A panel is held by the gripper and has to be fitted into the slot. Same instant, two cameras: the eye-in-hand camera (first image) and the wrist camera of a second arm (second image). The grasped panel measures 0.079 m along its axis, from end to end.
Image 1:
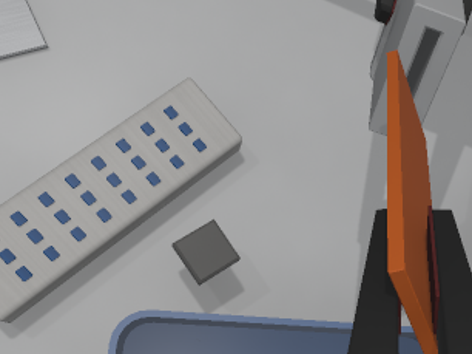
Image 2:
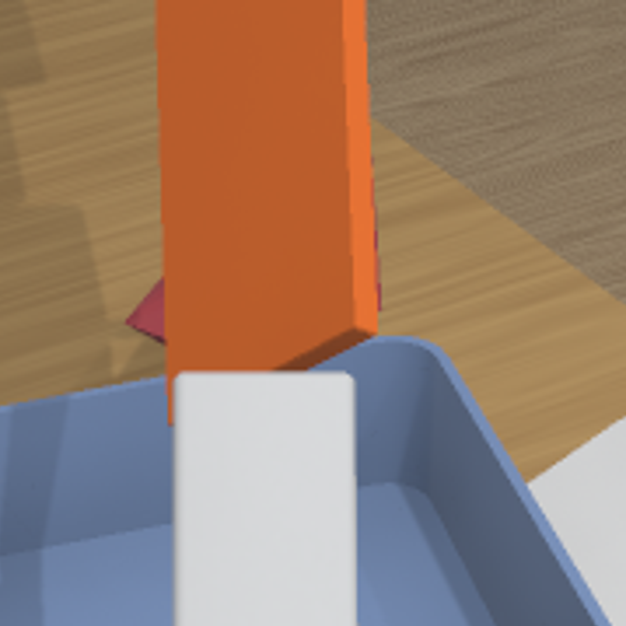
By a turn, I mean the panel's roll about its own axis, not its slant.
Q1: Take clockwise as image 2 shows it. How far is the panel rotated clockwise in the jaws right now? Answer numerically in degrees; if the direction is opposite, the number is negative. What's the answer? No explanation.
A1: +18
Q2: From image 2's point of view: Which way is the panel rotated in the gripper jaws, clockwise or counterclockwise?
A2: Clockwise
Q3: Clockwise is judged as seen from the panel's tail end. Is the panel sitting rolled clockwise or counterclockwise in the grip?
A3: Counterclockwise
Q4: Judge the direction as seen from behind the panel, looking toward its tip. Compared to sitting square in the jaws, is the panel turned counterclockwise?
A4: Yes
